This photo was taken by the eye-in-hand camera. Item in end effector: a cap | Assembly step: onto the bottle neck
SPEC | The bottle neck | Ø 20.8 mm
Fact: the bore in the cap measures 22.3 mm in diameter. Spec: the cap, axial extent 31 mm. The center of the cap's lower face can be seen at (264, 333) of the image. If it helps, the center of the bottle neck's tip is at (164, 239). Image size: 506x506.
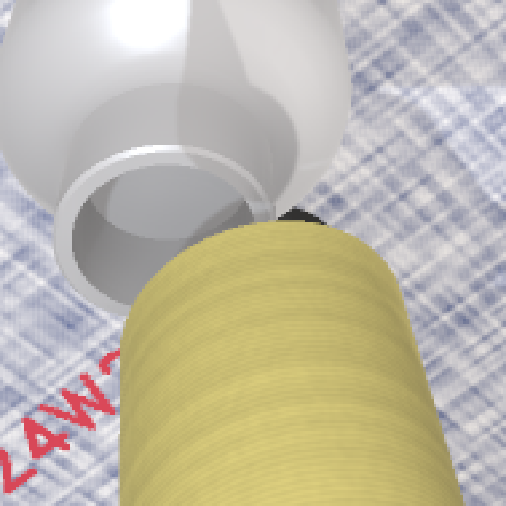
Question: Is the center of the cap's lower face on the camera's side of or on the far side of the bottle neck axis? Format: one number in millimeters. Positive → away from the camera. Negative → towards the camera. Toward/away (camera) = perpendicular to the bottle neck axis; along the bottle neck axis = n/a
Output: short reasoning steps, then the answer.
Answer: Leading end at (264, 333), bottle neck at (164, 239)
Gap along the axis ≈ 3.3 mm
Pushed straight on, it lands at (263, 304)
Its miss has a component of 68.7 px away from the camera
Scale that way ≈ 8.29 px/mm
Offset = 68.7 / 8.29 = 8.3 mm
Answer: 8.3
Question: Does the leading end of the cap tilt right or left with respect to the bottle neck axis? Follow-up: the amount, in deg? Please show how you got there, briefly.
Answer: Leading end at (264, 333)
10 mm back along its center line: (279, 433)
If it were straight, that would be at (269, 435)
The difference has a component of 9.9 px right
At about 11.86 px/mm, that's 9.9 / 11.86 = 0.8 mm
Its rear end leans asin(0.8 / 10) = 5° that way, so its leading end points left
Answer: Left, 5 deg
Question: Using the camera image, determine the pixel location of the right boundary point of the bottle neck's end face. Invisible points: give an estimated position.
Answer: (271, 235)
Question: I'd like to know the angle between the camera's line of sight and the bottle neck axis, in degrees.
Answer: 44 deg
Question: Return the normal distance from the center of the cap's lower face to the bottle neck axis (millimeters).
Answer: 12.5 mm
